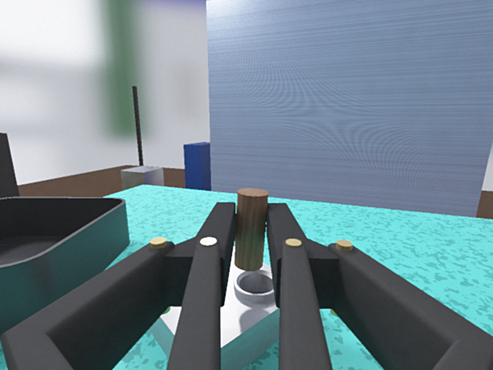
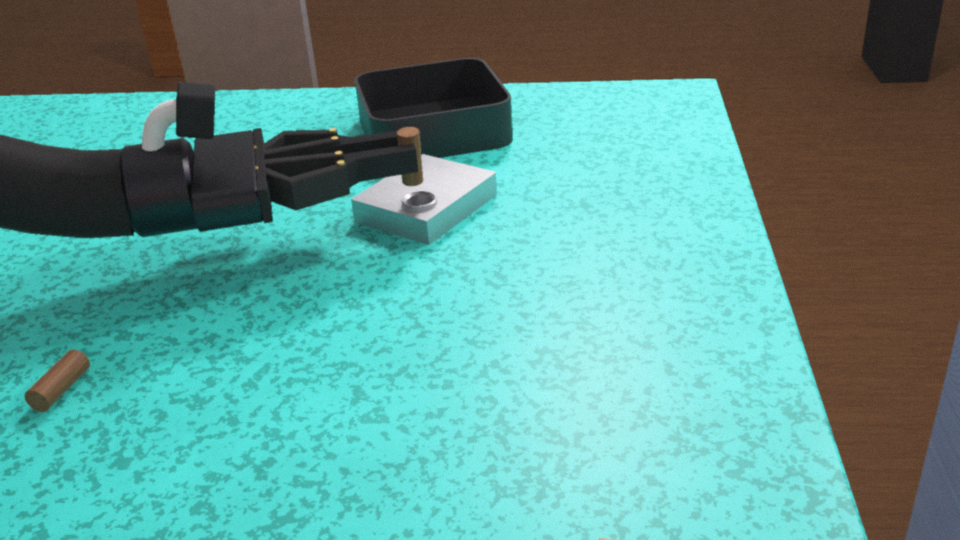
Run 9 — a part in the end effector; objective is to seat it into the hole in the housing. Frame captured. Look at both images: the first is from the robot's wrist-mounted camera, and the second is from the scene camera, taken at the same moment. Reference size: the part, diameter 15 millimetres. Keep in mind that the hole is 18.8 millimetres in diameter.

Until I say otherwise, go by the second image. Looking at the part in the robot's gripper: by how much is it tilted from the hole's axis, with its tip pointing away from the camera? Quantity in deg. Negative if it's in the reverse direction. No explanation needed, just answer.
2.8
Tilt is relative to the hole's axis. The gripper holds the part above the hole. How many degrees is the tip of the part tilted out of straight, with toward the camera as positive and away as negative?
-2.8°
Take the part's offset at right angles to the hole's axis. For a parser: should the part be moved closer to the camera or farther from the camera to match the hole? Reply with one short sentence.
It should be moved closer to the camera.
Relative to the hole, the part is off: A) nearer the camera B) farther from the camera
B
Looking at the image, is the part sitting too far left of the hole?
Yes
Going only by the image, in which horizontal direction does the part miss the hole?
Leftward
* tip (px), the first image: (248, 263)
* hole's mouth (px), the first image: (256, 280)
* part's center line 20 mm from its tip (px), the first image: (250, 226)
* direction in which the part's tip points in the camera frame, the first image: [-0.06, 0.97, 0.22]
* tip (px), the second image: (412, 181)
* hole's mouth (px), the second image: (419, 198)
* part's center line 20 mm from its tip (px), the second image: (410, 155)
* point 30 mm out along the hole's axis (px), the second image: (415, 159)
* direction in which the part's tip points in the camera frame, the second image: [0.04, 0.82, 0.56]
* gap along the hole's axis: 11.7 mm
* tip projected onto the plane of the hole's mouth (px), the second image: (414, 196)
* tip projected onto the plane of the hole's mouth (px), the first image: (248, 283)
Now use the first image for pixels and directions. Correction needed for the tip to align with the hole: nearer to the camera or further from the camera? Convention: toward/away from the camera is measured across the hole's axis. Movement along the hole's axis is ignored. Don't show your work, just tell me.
further
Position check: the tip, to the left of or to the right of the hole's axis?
left
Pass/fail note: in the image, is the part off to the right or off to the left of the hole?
Off to the left
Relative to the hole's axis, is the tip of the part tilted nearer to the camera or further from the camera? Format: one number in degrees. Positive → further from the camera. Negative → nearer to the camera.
-0.3
